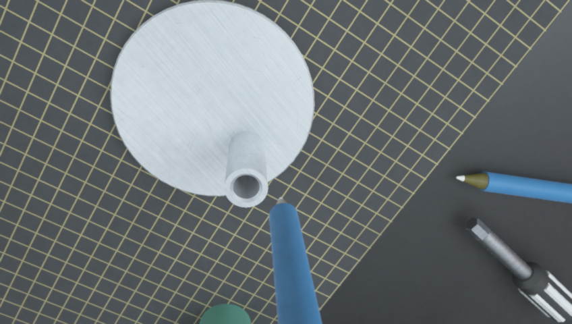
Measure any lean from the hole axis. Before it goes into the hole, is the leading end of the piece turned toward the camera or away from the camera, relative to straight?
away

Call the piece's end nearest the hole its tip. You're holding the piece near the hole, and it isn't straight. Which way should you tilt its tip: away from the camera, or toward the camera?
toward

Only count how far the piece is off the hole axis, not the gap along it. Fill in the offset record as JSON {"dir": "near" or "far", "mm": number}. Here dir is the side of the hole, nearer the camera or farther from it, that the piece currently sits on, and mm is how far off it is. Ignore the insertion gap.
{"dir": "far", "mm": 1.3}

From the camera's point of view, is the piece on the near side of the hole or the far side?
The far side.

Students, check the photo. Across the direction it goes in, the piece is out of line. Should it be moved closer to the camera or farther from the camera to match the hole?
Closer

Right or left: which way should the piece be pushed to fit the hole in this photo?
It should be pushed to the left.
